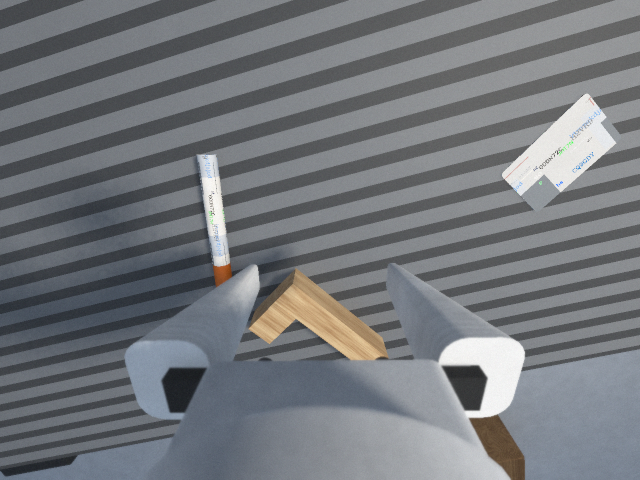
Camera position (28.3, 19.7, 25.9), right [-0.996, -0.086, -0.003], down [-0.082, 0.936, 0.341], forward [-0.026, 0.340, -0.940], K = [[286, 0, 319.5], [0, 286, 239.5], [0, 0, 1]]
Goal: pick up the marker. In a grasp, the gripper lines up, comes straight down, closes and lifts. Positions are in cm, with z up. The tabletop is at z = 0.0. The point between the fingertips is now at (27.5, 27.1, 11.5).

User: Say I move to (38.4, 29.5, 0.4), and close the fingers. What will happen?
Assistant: It's held firmly, and lifts cleanly.

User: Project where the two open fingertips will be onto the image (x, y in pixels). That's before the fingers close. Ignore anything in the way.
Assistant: (167, 236) and (243, 236)

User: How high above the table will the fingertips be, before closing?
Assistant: 0.4 cm
